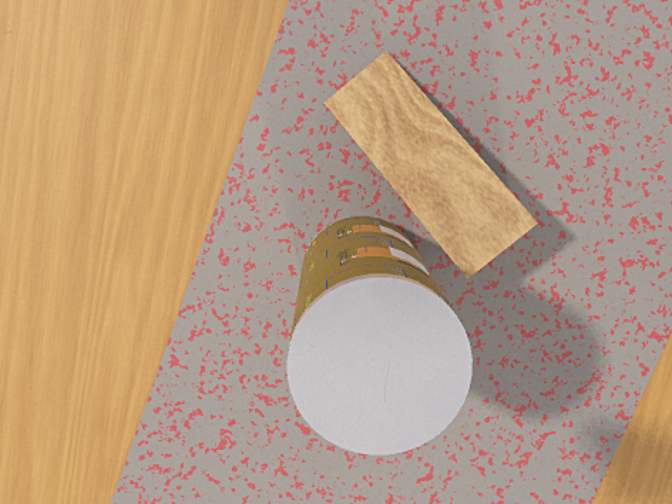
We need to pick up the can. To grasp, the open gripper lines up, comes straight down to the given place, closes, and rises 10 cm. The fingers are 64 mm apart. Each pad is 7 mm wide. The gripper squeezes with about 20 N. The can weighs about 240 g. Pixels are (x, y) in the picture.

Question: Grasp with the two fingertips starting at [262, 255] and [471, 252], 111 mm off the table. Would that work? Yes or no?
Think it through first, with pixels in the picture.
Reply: Way in: clear.
The fingers overlap it by 23 mm from their tips.
They meet a corner or a slope.
That's too steep for friction to hold.
Answer: No
